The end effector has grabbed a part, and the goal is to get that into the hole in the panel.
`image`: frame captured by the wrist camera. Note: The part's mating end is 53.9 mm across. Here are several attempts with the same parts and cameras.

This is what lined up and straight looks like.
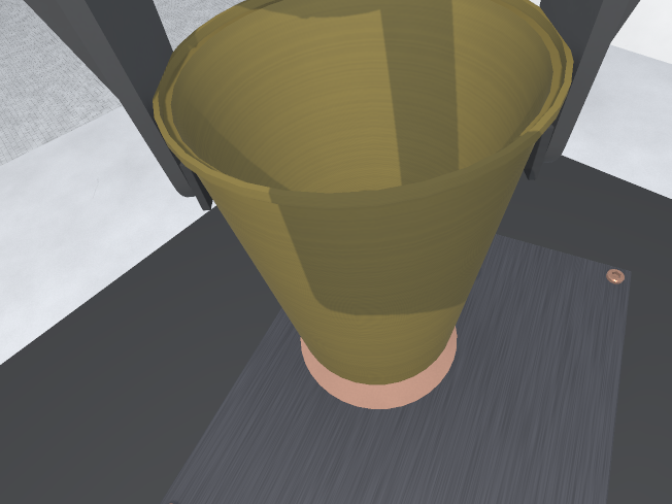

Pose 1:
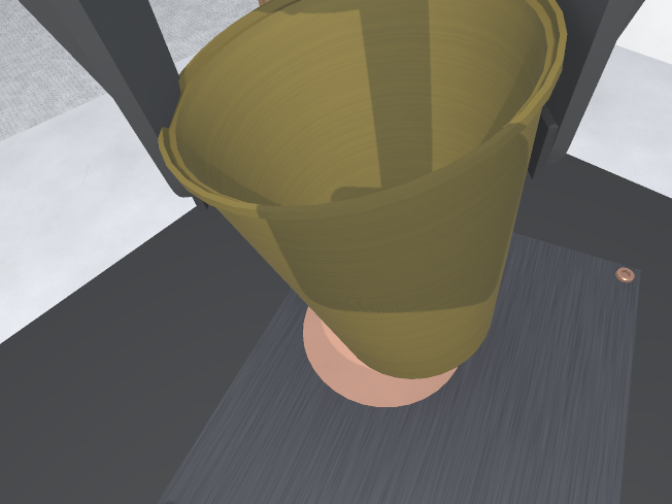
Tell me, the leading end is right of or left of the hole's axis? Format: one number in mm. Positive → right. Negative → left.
9.8

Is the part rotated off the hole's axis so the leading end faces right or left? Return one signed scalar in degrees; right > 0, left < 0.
11

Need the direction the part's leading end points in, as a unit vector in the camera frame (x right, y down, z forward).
[0.27, 0.60, 0.76]

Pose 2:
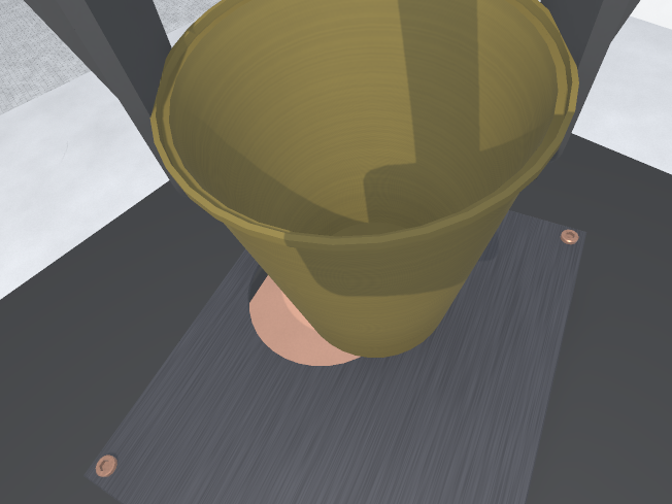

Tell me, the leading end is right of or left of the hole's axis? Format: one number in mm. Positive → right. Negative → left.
18.0

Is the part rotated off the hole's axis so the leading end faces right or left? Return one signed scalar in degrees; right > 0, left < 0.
1

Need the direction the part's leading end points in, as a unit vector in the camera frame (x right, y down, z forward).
[0.11, 0.51, 0.85]

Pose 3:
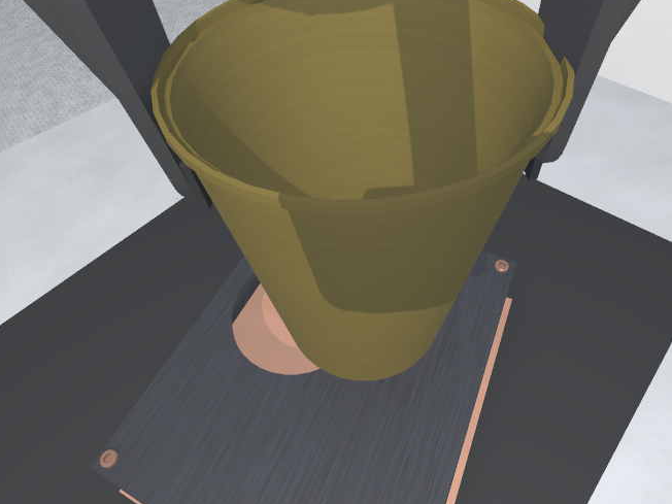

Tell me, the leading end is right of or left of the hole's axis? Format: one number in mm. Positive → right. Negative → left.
25.5

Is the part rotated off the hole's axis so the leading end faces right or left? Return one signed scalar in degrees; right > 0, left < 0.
-2

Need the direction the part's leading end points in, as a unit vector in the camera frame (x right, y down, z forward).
[0.06, 0.62, 0.79]

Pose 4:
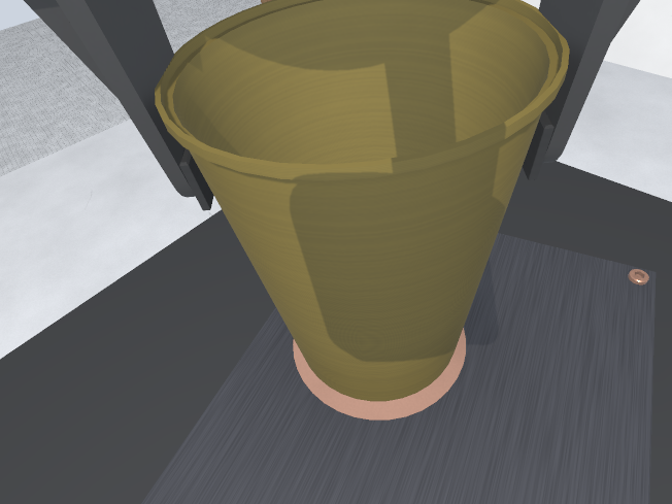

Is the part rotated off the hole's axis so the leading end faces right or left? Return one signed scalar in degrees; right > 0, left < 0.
0

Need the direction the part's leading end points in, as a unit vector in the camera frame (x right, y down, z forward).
[0.11, 0.70, 0.71]

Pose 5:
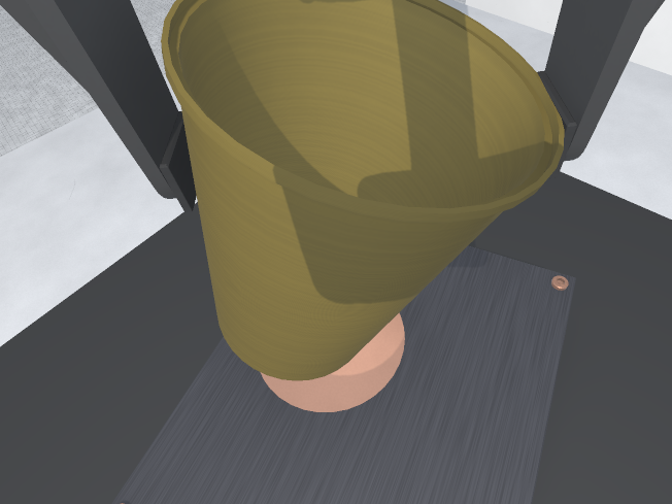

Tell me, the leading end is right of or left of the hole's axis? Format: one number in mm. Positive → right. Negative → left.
-8.0

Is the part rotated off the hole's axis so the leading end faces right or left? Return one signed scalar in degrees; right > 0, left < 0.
-18

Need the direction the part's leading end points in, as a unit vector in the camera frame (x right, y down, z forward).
[-0.23, 0.60, 0.76]

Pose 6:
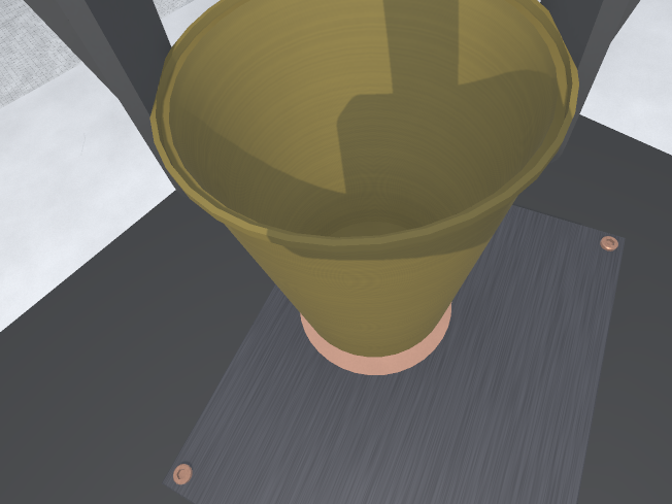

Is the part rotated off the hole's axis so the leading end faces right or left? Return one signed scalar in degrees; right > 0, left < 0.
0

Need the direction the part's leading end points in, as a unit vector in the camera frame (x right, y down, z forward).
[0.11, 0.51, 0.85]

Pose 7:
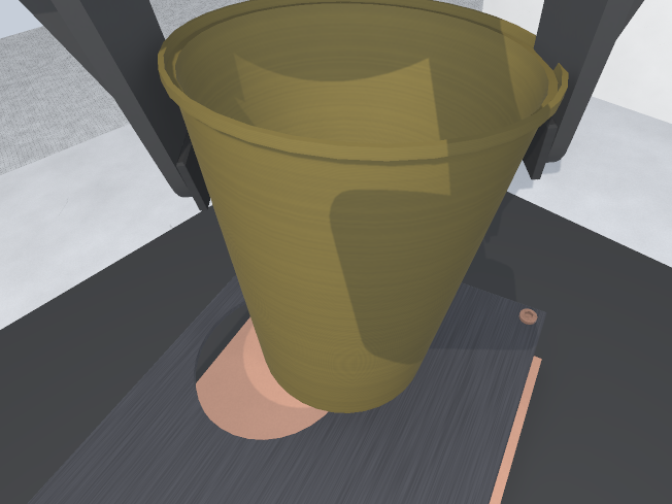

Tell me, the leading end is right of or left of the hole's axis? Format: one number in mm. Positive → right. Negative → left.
24.9

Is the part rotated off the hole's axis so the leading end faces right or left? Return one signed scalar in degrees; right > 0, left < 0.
-8

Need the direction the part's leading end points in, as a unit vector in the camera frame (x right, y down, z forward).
[-0.03, 0.74, 0.67]
